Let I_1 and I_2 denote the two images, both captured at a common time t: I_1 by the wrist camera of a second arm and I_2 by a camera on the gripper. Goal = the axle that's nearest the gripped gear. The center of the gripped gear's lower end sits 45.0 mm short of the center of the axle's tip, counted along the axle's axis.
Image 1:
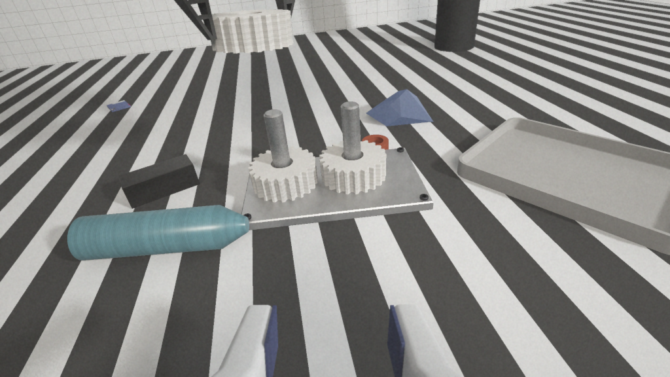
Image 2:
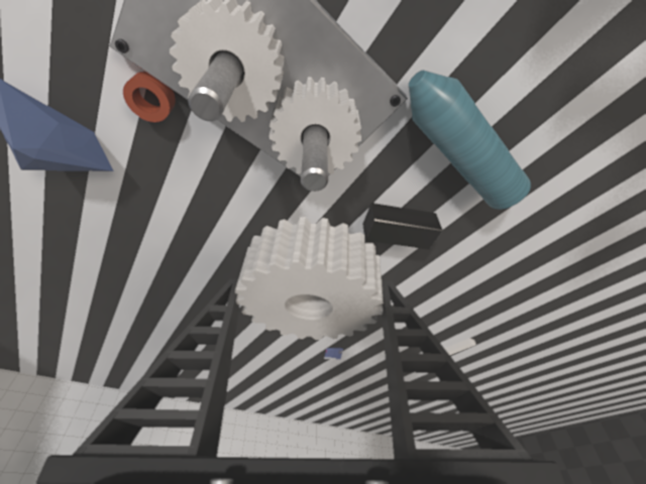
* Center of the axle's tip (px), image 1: [272, 112]
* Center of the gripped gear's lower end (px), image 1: [253, 45]
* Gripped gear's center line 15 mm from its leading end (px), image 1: [249, 21]
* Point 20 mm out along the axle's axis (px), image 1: [267, 85]
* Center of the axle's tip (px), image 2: [314, 181]
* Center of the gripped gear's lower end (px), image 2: [313, 264]
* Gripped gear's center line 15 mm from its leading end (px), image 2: [309, 296]
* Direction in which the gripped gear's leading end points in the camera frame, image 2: [0.07, -0.74, 0.67]
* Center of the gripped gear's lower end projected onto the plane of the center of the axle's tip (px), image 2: [314, 195]
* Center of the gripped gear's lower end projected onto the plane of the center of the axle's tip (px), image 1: [265, 109]
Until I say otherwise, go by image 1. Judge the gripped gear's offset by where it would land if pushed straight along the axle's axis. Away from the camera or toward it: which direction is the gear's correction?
Toward the camera.
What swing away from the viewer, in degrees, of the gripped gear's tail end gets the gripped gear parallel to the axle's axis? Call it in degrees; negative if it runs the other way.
-4
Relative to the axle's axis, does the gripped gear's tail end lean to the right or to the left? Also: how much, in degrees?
Right, 3°
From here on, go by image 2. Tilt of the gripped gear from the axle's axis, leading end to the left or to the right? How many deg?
Right, 4°
